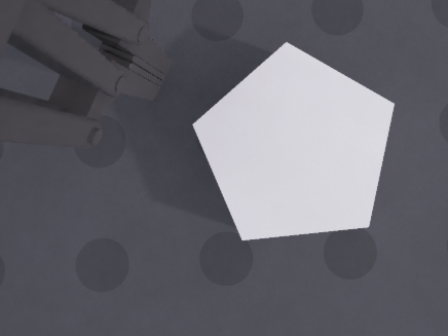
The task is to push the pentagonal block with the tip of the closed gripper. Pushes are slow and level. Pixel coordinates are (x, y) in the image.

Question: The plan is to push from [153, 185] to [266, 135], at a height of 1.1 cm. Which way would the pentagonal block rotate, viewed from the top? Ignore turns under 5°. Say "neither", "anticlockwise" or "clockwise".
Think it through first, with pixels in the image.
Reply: In the image, it goes mostly right.
The center of mass is at [299, 149].
The push's line passes above the center of mass.
Pushing right, above the center of mass, turns it clockwise.
Answer: clockwise
